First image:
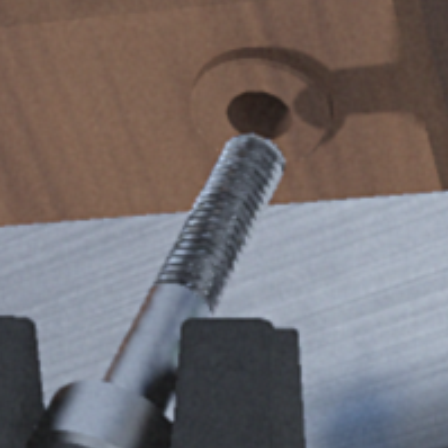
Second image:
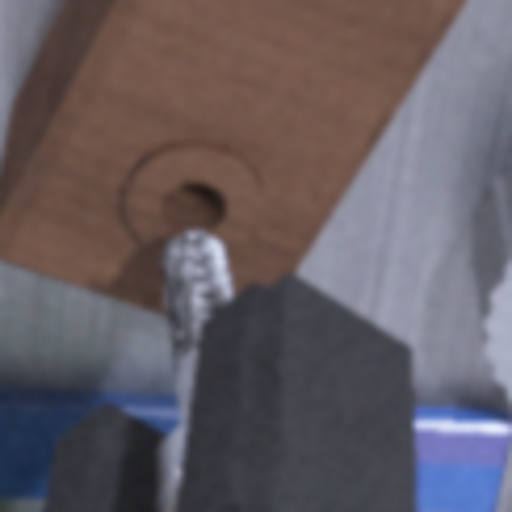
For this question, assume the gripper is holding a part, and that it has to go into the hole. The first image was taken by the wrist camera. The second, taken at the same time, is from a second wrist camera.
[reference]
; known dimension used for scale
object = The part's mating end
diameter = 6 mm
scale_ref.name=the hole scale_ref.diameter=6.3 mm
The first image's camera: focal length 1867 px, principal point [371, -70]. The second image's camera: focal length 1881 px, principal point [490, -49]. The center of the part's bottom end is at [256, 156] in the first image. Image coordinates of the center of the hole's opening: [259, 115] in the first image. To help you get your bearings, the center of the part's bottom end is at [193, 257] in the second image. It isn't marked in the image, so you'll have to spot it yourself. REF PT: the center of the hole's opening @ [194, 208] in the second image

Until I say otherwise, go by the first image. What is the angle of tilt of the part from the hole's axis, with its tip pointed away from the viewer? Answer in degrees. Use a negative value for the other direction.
-2
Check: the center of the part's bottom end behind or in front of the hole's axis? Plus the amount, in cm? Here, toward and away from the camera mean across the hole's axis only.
In front, 0.08 cm
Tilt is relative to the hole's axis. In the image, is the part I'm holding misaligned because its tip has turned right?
Yes
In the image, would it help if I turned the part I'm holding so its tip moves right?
No
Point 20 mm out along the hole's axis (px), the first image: [222, 270]
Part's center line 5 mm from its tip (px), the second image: [197, 285]
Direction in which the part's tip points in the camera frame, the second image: [-0.22, -0.37, 0.90]
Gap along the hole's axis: 0.62 cm
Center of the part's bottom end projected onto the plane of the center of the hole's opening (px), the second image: [195, 216]
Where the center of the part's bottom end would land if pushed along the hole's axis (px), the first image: [266, 111]
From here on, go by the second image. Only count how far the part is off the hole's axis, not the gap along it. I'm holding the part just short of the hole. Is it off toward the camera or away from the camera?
It's off away from the camera.
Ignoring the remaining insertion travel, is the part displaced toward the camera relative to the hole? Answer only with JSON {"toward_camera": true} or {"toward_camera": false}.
{"toward_camera": false}
